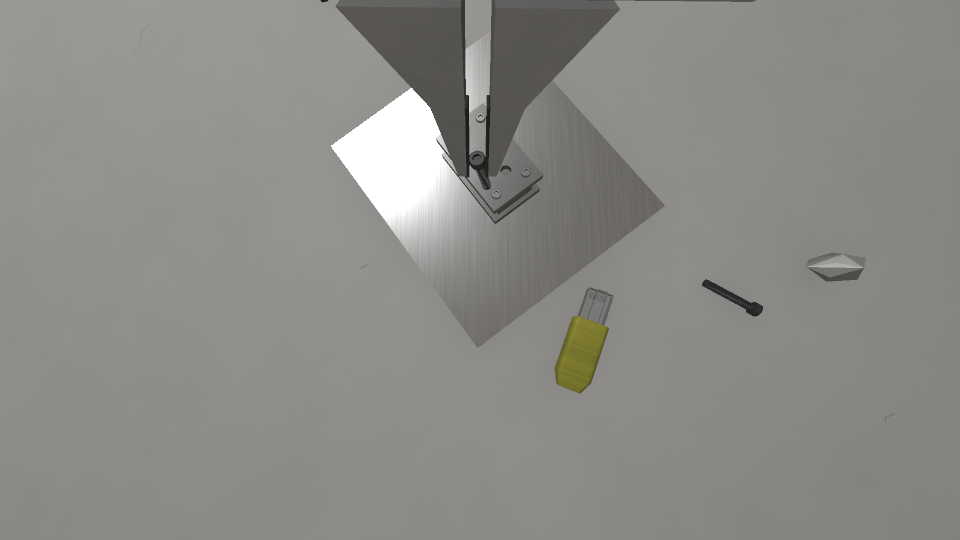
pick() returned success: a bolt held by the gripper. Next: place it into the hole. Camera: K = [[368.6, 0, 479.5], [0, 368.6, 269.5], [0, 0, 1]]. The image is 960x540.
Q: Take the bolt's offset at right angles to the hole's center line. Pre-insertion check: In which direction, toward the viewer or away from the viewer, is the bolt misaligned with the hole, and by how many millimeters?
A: Toward the viewer, 8 mm

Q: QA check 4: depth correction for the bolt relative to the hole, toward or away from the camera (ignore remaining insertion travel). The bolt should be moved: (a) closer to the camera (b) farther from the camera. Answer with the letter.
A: b

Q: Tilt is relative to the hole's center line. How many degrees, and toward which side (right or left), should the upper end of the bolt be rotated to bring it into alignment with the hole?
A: 5.0° to the right

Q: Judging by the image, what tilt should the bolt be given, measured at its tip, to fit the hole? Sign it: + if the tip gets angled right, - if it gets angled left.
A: -5.0°

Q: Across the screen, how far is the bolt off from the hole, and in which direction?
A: 9 mm to the left
